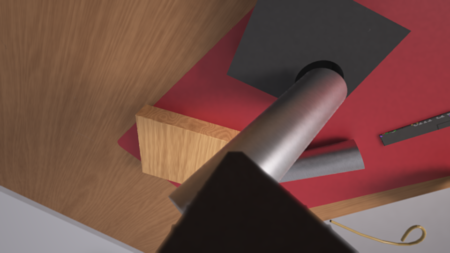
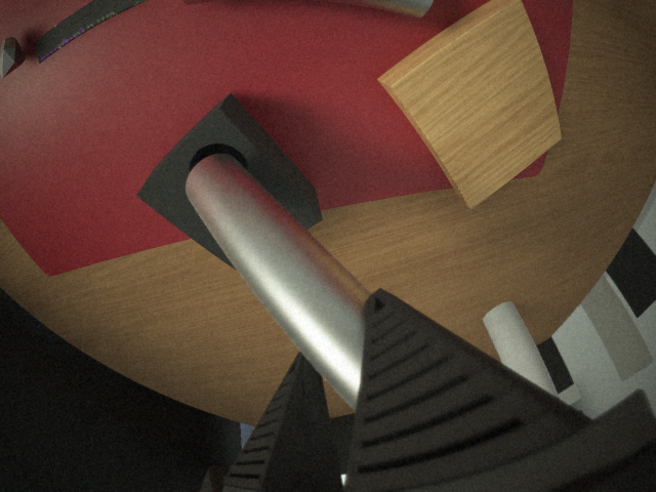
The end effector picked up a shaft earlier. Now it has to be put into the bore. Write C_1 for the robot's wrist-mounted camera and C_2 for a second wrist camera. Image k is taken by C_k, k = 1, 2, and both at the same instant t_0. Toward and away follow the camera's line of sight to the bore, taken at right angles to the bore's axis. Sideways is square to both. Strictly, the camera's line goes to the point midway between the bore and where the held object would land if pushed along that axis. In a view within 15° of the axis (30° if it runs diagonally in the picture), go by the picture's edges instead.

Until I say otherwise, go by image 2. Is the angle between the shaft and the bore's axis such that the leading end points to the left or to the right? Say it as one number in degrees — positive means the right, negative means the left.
-34
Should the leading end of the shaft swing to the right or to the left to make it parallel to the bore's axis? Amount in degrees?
right, 34°
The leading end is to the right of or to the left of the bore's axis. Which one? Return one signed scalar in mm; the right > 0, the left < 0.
-1
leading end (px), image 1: (322, 89)
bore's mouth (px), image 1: (318, 82)
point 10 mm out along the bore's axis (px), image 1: (321, 89)
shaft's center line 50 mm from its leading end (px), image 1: (279, 133)
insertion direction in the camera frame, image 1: [0.19, -0.61, 0.77]
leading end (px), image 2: (214, 181)
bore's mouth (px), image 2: (218, 171)
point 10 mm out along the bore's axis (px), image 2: (215, 182)
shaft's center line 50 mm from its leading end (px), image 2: (271, 250)
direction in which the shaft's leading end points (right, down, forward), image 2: [-0.66, -0.64, 0.39]
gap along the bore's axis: 10 mm
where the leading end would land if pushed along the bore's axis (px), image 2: (217, 171)
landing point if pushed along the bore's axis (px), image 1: (319, 82)
